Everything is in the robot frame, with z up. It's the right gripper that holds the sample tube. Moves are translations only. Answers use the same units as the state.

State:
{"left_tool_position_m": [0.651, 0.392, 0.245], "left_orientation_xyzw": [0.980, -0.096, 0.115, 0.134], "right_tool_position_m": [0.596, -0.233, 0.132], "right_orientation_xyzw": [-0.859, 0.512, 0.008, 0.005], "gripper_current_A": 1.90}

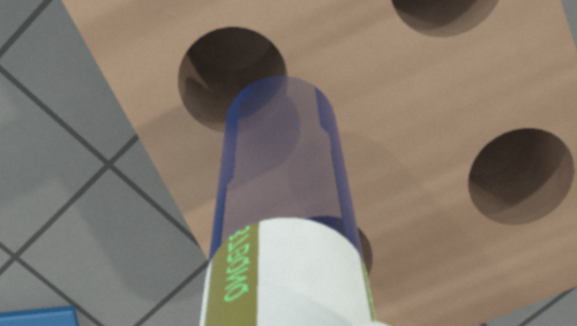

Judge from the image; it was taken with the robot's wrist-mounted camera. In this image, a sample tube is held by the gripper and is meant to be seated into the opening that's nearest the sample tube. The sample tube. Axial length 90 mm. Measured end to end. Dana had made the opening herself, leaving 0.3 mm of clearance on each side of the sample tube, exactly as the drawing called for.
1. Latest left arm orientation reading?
[0.980, -0.096, 0.115, 0.134]

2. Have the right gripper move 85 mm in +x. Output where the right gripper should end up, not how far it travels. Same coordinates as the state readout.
[0.681, -0.233, 0.132]
